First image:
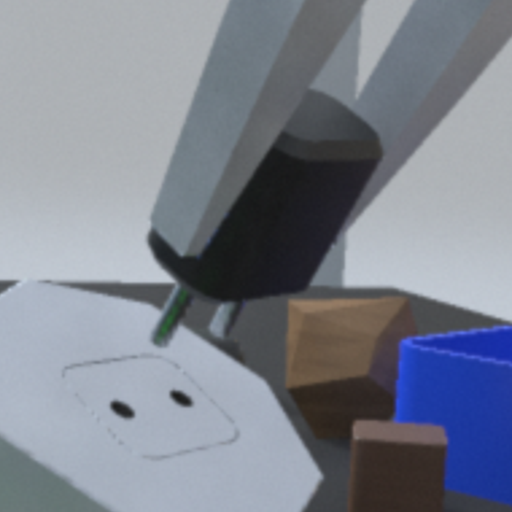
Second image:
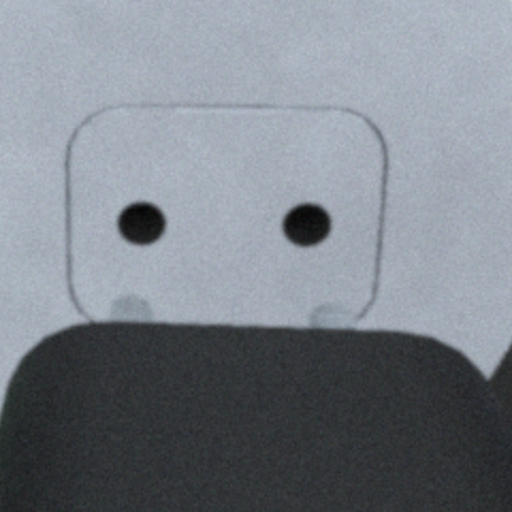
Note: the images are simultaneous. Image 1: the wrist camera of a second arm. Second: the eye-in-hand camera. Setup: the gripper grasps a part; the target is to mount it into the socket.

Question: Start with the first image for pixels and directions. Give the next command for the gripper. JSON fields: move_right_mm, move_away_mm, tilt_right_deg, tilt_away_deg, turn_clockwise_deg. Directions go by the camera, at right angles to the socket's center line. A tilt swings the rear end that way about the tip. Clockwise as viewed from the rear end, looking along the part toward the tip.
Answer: {"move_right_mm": 0.6, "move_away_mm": 1.0, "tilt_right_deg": 2, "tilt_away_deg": 2, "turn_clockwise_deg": 0}
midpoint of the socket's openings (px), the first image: [152, 404]
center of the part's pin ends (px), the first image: [188, 337]
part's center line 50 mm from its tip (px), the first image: [299, 134]
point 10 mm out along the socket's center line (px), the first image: [174, 367]
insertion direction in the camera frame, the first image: [-0.49, 0.81, 0.33]
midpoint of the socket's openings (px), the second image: [224, 224]
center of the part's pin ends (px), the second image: [229, 315]
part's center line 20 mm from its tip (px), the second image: [246, 466]
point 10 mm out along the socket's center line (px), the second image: [233, 271]
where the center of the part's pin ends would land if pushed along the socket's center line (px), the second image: [213, 224]
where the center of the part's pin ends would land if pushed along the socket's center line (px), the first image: [148, 404]
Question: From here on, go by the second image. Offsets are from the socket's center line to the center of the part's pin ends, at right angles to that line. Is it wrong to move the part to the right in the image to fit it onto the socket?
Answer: No
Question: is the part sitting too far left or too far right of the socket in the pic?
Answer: too far left
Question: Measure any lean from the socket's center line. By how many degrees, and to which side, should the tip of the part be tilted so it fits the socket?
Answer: 2° to the left
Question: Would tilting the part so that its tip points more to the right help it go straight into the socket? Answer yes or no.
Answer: no
